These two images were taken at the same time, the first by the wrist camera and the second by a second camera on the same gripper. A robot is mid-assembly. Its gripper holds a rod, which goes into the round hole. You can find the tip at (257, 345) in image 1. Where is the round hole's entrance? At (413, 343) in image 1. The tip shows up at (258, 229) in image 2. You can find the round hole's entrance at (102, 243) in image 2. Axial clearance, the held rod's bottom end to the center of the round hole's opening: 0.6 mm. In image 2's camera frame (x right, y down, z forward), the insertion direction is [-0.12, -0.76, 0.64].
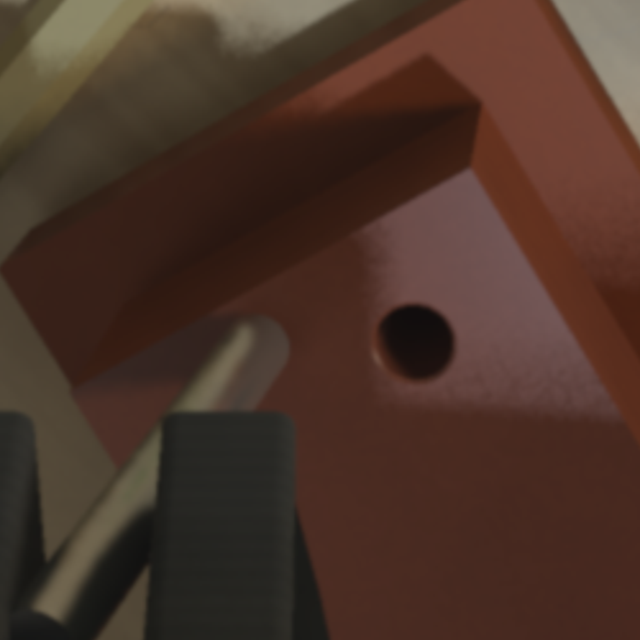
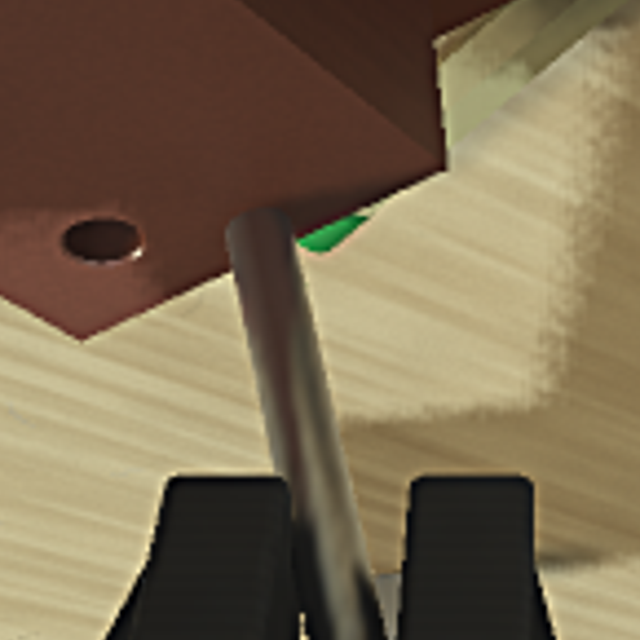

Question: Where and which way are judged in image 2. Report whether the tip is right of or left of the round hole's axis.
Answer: right
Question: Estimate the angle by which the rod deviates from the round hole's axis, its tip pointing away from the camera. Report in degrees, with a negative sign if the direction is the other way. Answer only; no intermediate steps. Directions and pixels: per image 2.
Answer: +4
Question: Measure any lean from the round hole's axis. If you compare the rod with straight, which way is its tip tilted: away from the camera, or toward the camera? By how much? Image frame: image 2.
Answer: Away from the camera, 4 degrees
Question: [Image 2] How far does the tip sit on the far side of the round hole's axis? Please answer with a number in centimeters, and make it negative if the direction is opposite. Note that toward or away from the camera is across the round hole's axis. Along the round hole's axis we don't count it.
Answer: -0.24
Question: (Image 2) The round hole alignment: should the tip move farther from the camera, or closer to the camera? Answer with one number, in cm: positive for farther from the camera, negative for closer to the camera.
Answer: +0.24
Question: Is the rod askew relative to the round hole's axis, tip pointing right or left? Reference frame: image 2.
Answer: left
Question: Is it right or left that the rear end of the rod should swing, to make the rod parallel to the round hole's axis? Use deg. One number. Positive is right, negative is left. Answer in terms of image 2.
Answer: -8
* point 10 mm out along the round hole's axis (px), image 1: (404, 388)
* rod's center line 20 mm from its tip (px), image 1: (180, 451)
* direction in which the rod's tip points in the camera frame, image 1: [0.26, -0.20, 0.94]
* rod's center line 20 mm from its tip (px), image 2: (301, 427)
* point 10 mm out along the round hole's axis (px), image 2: (100, 345)
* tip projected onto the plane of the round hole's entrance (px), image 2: (258, 223)
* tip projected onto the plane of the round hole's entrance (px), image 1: (258, 343)
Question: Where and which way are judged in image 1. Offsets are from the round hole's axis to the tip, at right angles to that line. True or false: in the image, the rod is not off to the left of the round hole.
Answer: False
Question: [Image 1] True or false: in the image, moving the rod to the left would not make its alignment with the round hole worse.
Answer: False
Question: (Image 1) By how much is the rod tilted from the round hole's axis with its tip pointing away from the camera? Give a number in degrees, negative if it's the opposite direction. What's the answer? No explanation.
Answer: -6
